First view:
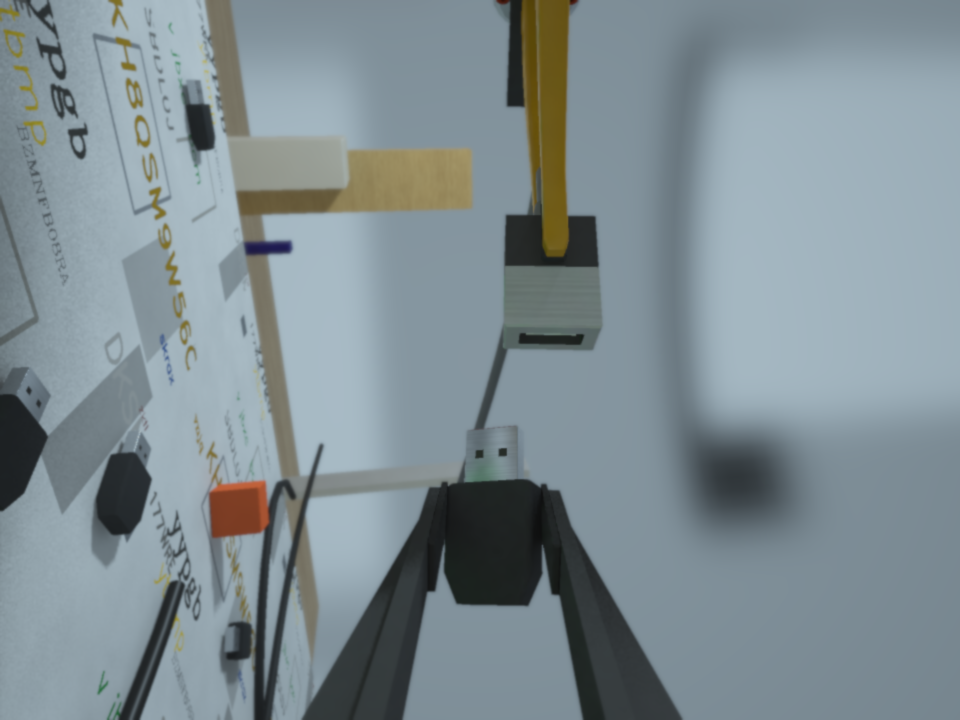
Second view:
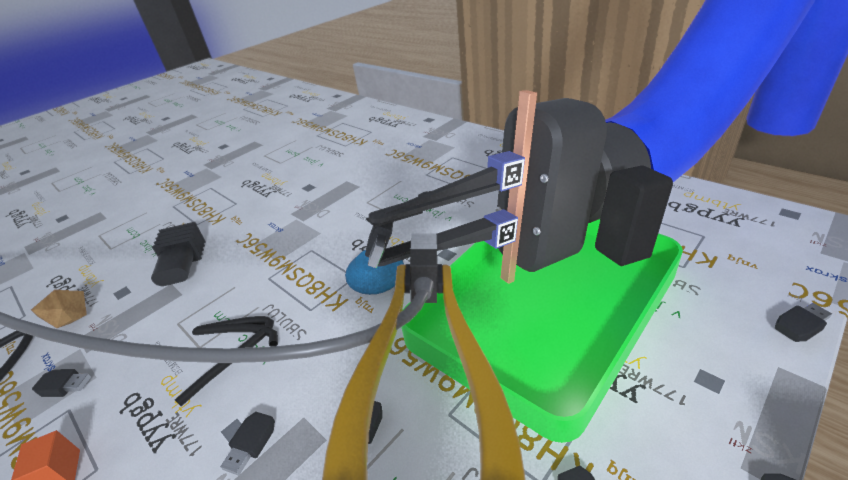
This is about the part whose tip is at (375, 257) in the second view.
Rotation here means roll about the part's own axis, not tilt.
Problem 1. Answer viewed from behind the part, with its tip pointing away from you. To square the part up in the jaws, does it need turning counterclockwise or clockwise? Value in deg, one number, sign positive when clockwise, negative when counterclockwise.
21
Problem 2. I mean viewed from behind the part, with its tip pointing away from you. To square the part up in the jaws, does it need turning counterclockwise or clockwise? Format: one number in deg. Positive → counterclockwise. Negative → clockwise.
-21
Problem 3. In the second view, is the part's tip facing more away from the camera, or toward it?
Toward
